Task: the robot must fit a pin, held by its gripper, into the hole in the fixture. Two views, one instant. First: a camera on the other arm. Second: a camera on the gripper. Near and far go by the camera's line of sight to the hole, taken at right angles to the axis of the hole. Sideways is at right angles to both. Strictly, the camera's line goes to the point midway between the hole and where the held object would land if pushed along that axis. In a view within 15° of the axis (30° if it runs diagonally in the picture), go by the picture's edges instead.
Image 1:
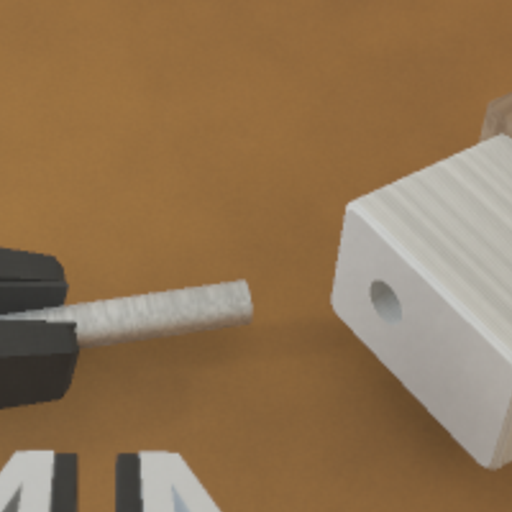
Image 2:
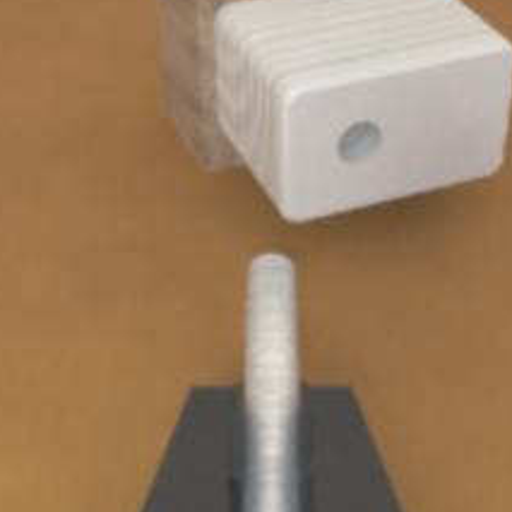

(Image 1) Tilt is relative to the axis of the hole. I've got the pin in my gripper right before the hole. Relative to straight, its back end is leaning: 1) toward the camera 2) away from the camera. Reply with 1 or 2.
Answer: 2

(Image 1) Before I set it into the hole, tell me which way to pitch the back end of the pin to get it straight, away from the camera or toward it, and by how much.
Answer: Toward the camera by 14.6°

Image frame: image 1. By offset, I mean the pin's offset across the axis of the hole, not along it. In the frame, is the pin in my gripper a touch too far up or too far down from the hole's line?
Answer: up

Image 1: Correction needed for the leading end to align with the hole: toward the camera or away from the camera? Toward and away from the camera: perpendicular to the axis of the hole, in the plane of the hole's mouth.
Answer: toward

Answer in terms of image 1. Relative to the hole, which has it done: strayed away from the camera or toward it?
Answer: away
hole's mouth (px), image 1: (385, 302)
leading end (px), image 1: (247, 302)
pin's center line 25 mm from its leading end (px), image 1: (97, 323)
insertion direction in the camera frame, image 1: [0.85, -0.38, 0.36]
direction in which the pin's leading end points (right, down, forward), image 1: [0.99, -0.14, 0.09]
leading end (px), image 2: (271, 272)
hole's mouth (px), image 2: (359, 143)
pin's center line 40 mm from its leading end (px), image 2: (271, 475)
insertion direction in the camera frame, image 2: [-0.37, -0.57, 0.73]
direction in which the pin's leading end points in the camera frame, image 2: [0.00, -0.65, 0.76]
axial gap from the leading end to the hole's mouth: 0.0112 m
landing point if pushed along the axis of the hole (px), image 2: (245, 232)
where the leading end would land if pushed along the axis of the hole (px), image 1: (302, 276)
